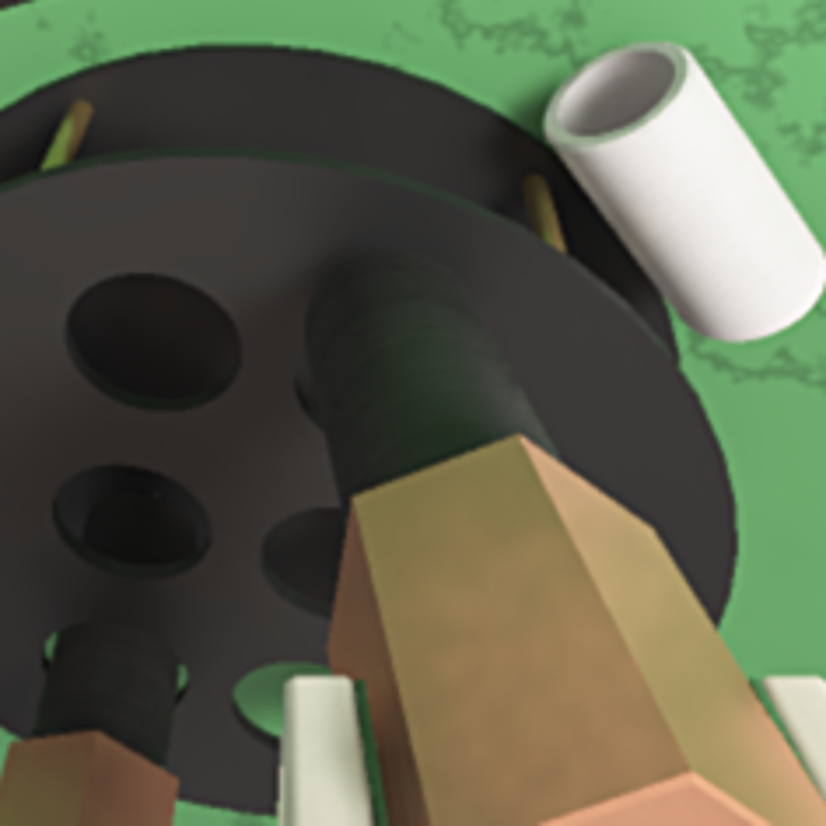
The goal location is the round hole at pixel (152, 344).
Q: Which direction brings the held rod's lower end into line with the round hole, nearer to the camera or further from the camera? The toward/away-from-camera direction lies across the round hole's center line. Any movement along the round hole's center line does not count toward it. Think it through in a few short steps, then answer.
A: Tip at [387, 324], round hole at [152, 344]
Gap along the axis ≈ 3.8 mm
Pushed straight in, it lands at [386, 309]
Its miss has a component of 66.4 px nearer to the camera
Scale that way ≈ 4.14 px/mm
Offset = 66.4 / 4.14 = 16.0 mm
Answer: Further

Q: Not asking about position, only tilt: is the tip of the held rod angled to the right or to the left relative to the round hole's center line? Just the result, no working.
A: Left

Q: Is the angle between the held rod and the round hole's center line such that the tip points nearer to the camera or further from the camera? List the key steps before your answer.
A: Tip at [387, 324]
50 mm back along its center line: [458, 512]
If it were straight, that would be at [398, 581]
The difference has a component of 64.7 px nearer to the camera
At about 5.19 px/mm, that's 64.7 / 5.19 = 12.5 mm
Its back end leans asin(12.5 / 50) = 14° that way, so its tip points further from the camera
Answer: Further
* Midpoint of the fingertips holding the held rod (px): [544, 748]
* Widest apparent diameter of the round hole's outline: 180 px
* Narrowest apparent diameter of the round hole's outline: 135 px
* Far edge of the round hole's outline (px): [149, 410]
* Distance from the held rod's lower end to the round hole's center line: 45.4 mm
